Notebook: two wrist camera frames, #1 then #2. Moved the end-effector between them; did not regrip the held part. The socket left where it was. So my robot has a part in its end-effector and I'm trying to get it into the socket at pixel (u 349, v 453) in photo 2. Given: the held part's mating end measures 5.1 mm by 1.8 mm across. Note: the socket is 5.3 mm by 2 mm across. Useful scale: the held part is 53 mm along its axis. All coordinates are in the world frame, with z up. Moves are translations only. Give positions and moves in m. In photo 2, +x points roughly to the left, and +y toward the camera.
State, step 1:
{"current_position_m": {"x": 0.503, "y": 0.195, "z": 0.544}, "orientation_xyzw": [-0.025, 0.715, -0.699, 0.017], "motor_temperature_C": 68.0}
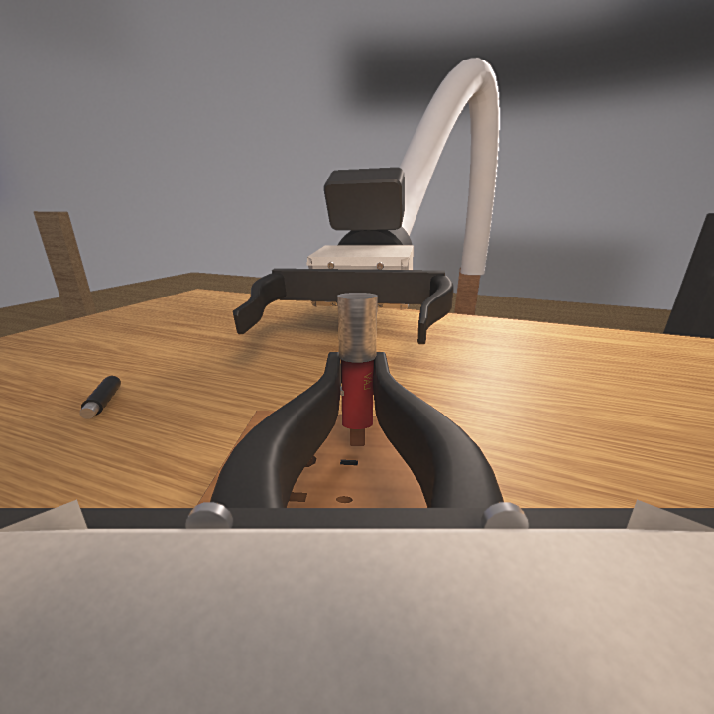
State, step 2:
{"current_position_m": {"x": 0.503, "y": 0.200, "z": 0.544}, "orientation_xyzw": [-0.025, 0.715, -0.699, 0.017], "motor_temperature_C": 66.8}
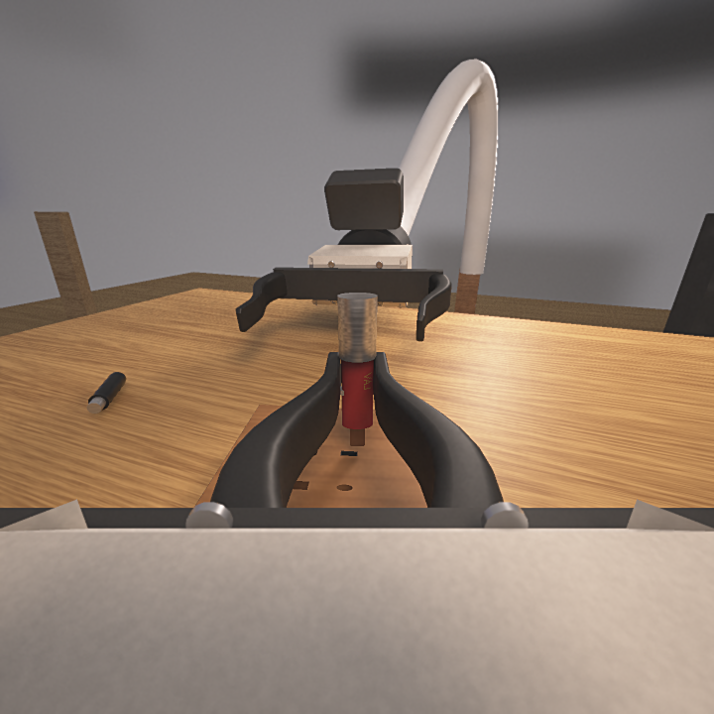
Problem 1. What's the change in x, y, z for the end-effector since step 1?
{"x": 0.000, "y": 0.005, "z": 0.000}

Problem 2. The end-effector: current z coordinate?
0.544
